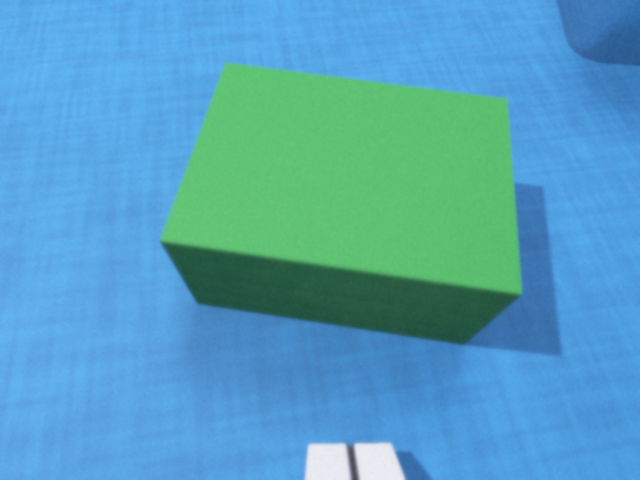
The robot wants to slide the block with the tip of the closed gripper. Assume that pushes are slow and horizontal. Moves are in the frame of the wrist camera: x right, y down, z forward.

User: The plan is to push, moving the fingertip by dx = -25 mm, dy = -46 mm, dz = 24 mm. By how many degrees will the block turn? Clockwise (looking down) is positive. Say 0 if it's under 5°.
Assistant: 24
